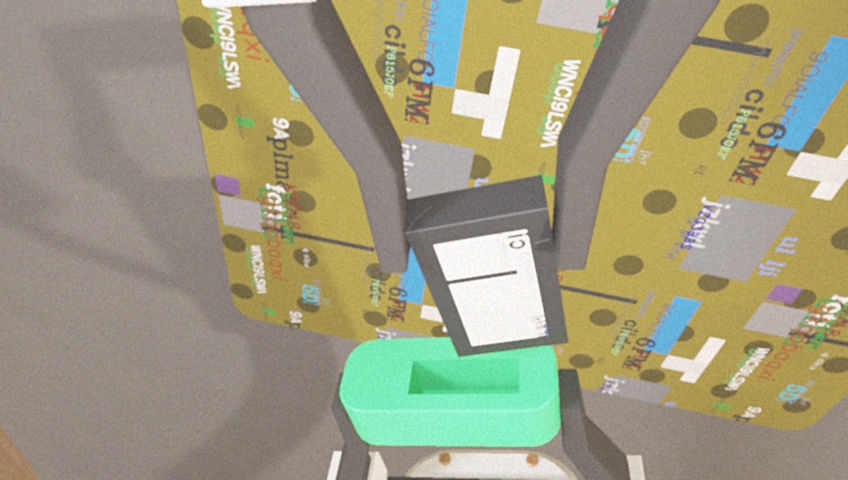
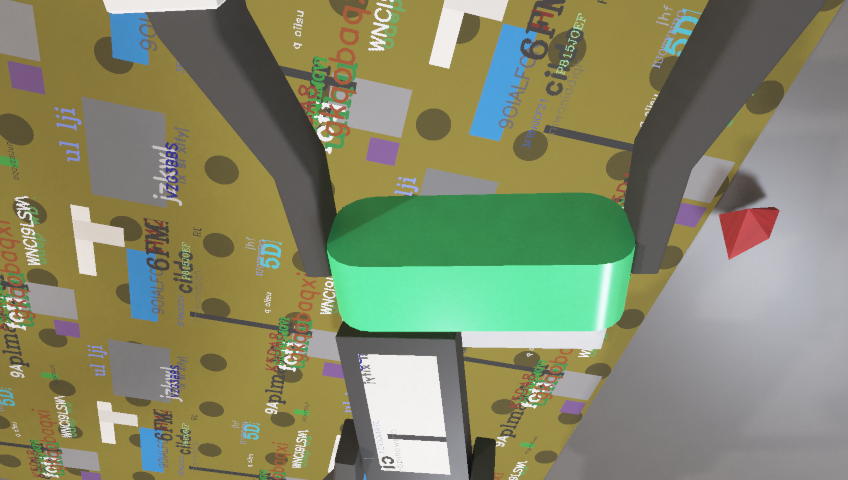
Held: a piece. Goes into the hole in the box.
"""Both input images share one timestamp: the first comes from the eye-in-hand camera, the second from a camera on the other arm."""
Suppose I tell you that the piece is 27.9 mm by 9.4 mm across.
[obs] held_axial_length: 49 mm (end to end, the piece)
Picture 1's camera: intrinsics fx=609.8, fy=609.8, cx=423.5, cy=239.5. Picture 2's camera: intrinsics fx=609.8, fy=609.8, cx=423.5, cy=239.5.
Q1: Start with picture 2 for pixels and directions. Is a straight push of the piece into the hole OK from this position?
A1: No. Tilt the piece's rear end 7° further from the camera, pivoting on its tip. Turn it 5° clockwise, as seen from its rear end. Move the piece 13.1 mm to the right and 5.6 mm nearer to the camera. Then slide it straight in.
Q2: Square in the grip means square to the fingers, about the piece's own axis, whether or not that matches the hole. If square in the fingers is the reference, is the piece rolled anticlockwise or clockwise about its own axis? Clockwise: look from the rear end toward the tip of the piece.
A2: Anticlockwise
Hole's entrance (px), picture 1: (463, 376)
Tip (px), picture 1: (510, 334)
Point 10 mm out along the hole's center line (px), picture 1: (458, 353)
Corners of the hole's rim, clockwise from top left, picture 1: (412, 360), (519, 358), (519, 393), (407, 394)
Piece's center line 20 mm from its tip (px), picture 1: (497, 289)
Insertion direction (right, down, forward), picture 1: [0.19, 0.73, 0.66]
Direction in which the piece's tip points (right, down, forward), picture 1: [0.25, 0.64, 0.73]
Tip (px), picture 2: (397, 325)
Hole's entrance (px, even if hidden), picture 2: (454, 297)
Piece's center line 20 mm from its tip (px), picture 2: (407, 389)
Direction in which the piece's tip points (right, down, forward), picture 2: [-0.10, -0.87, -0.48]
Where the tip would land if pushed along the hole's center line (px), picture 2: (393, 285)
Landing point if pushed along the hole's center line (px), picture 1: (515, 363)
